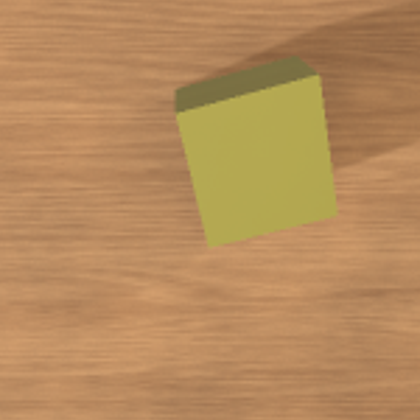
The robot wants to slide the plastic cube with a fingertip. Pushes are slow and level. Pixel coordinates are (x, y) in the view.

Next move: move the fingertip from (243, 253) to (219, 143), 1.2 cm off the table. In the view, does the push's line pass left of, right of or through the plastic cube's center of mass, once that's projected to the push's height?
Left of it

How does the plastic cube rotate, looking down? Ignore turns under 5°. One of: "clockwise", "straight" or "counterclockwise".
clockwise
